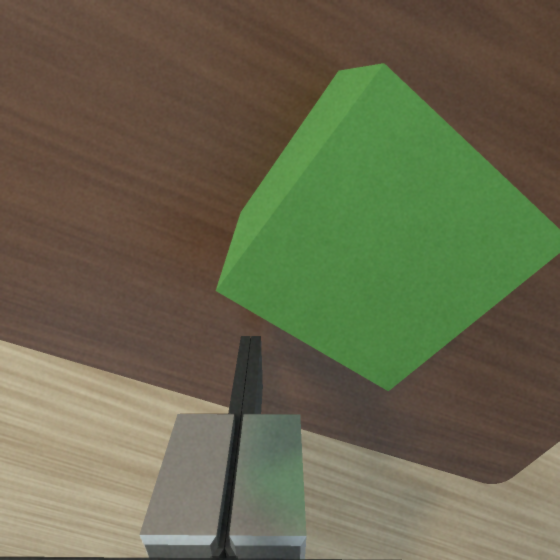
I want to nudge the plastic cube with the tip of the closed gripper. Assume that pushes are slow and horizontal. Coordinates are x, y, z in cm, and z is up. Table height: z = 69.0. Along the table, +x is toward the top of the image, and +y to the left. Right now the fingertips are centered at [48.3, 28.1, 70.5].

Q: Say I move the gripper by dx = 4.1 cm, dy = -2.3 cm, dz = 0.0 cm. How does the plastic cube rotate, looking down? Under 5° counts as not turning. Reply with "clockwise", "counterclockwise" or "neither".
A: neither

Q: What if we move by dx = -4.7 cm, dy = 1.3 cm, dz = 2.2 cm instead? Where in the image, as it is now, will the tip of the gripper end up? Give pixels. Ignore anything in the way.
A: [214, 505]

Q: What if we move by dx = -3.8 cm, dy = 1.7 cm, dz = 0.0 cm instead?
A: [213, 433]
